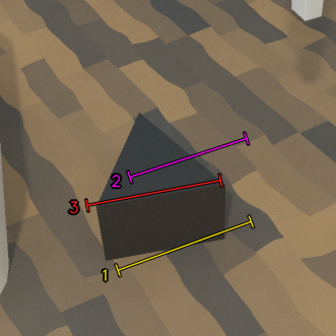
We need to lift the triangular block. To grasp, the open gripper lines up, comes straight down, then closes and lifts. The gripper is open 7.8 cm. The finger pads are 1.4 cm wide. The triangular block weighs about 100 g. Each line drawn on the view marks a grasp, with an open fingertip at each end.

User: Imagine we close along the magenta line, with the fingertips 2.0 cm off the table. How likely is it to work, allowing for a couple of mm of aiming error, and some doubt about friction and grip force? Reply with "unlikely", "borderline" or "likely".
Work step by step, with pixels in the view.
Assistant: Open fingertips: [129, 177] and [246, 138]
Way in: a finger hits the triangular block at [129, 153].
Answer: unlikely
